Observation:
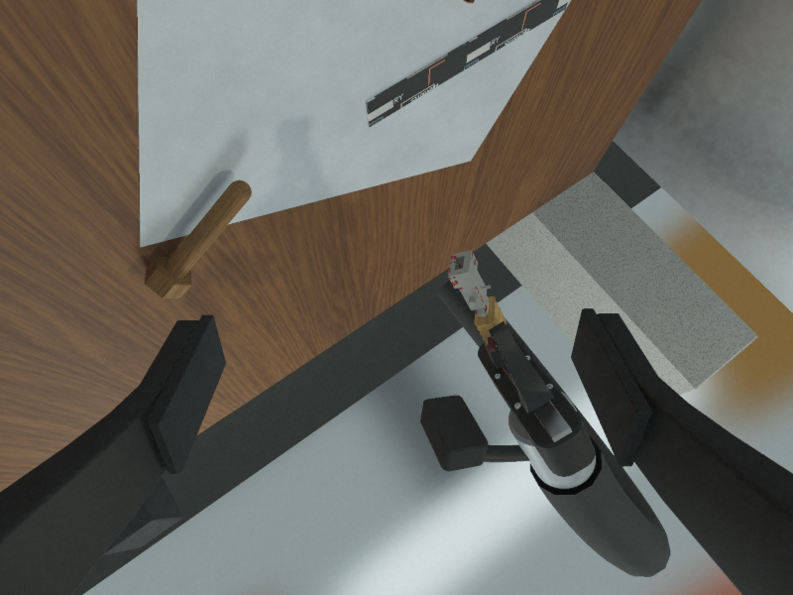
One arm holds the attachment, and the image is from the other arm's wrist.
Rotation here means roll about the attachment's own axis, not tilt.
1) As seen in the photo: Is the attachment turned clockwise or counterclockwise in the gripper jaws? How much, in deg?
30° clockwise

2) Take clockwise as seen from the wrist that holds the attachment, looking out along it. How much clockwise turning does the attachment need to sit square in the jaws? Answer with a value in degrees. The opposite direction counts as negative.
30
